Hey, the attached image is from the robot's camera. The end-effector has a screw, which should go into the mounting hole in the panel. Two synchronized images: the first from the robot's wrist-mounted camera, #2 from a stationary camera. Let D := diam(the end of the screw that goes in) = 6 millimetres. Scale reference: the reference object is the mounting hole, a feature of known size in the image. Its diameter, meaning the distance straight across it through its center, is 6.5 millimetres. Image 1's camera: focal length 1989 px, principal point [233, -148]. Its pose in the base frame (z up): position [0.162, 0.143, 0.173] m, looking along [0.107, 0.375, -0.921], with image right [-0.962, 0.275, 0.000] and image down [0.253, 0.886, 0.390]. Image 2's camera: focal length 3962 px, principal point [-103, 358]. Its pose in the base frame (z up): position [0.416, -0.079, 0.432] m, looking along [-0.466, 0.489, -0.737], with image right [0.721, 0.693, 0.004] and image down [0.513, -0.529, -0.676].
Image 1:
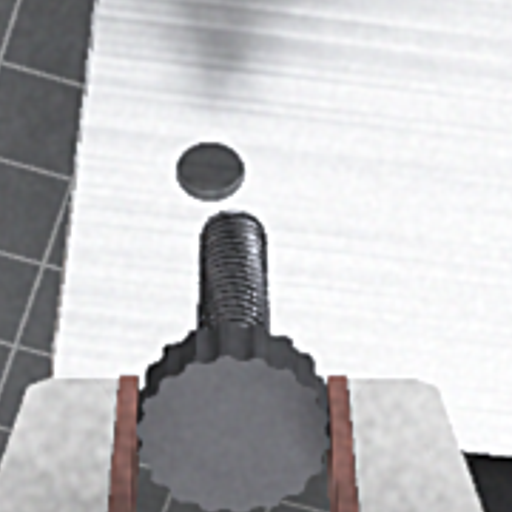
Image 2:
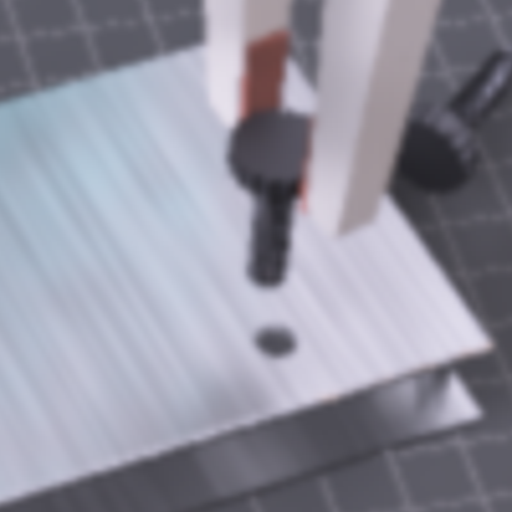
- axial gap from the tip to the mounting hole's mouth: 0.0123 m
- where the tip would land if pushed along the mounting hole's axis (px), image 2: [260, 334]
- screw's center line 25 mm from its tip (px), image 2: [280, 148]
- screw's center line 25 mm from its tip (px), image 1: [233, 428]
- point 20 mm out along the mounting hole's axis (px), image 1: [207, 303]
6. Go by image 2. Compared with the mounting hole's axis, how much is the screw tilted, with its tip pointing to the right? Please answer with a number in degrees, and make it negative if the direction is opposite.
0
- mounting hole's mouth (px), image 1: [210, 172]
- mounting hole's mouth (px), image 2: [276, 340]
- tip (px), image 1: [233, 236]
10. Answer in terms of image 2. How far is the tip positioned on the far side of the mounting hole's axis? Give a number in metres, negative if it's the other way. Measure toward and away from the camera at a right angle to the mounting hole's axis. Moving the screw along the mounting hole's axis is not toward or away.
0.0009
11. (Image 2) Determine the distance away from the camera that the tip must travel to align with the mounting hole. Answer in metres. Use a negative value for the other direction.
-0.0009
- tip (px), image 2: [266, 275]
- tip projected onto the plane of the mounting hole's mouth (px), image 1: [233, 160]
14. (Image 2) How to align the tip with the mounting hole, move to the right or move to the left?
right
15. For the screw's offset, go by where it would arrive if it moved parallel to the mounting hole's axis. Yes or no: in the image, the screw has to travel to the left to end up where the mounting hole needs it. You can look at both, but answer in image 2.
No
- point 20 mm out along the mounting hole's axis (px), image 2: [286, 243]
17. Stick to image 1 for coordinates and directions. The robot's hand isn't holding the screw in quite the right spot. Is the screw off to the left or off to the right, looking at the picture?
It's off to the right.
